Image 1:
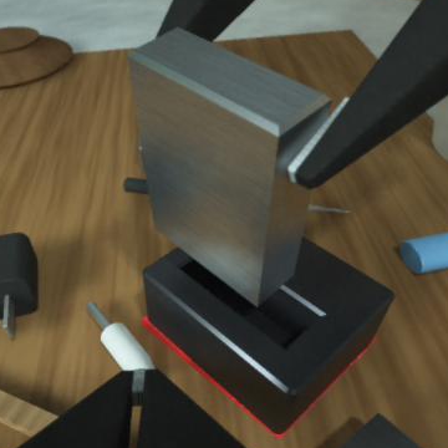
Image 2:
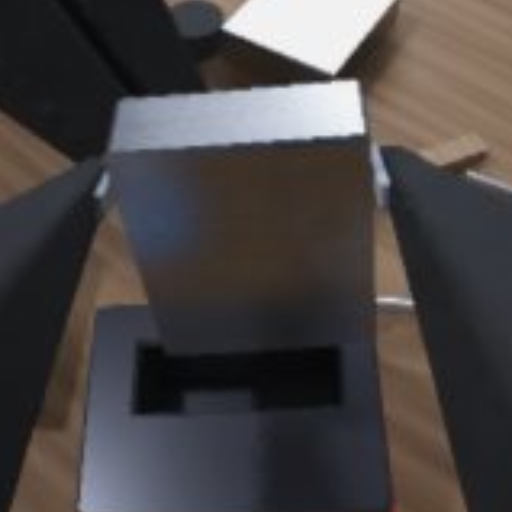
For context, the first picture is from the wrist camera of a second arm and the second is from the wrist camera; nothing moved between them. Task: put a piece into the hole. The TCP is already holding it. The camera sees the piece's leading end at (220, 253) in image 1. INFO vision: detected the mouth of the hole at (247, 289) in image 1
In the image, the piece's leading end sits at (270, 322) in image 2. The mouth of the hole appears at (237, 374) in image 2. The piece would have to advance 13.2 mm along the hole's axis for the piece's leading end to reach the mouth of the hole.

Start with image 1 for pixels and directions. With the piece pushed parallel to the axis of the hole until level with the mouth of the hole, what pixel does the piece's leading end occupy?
(218, 282)
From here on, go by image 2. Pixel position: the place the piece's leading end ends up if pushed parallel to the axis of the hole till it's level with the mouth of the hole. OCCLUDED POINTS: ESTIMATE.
(275, 353)
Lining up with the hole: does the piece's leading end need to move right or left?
Left
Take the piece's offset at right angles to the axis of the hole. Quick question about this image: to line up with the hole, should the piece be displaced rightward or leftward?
It should be displaced leftward.
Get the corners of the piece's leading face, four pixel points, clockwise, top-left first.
(176, 303), (364, 290), (370, 340), (173, 353)
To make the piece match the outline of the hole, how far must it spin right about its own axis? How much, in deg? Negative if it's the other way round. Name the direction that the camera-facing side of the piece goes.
0
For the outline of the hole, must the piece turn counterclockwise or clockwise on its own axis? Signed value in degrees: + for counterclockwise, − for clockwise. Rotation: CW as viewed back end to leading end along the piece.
0
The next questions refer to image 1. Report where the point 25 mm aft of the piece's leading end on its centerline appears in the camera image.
(221, 188)
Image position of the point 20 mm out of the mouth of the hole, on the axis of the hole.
(254, 242)
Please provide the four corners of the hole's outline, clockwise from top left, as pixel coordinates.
(180, 266), (216, 241), (321, 314), (285, 347)
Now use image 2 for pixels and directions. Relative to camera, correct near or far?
Near
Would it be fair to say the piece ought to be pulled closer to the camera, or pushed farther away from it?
pulled
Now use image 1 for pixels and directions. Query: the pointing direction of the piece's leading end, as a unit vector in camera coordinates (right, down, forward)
[0.05, 0.57, 0.82]
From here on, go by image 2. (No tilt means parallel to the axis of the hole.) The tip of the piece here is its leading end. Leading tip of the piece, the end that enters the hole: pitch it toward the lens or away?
Away
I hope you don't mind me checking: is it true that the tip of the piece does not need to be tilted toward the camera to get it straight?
Yes
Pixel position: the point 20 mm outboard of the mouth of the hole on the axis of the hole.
(227, 328)
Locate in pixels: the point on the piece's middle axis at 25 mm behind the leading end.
(256, 242)
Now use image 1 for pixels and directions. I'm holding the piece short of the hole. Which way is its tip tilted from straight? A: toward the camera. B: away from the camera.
B
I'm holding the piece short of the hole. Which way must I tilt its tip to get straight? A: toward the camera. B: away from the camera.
A
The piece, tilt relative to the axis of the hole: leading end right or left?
Right
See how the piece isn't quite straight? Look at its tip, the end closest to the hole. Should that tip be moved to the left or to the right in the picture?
Left
